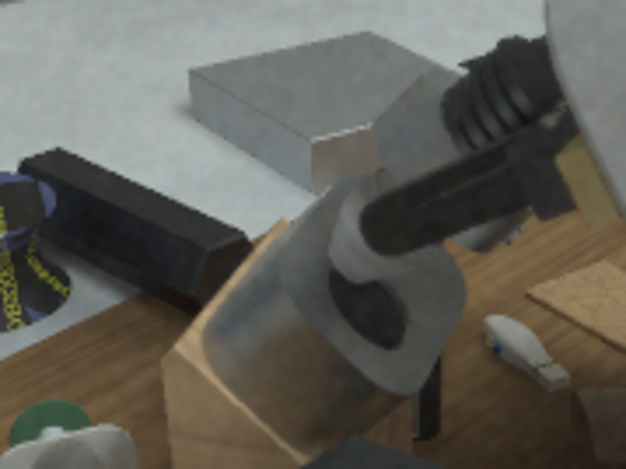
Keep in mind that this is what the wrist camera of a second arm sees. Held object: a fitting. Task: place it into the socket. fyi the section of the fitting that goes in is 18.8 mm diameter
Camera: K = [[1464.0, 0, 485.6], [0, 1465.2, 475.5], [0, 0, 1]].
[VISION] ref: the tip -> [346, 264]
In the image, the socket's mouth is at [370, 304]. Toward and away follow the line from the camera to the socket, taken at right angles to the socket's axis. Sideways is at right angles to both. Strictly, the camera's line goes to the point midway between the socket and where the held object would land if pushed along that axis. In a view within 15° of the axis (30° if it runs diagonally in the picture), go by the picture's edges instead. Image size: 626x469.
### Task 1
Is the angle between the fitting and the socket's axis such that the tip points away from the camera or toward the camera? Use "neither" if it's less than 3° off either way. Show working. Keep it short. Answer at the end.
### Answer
If it were straight, the fitting would be seen about 58° from end-on
It's seen about 66° from end-on
Its tail end leans 66 - 58 = 8° away from the camera, so its tip points toward the camera
=> Toward
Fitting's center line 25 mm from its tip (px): [435, 184]
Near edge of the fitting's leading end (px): [338, 270]
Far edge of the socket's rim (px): [389, 287]
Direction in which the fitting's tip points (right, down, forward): [-0.72, 0.55, 0.42]
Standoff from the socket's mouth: 2.8 mm
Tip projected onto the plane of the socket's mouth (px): [337, 272]
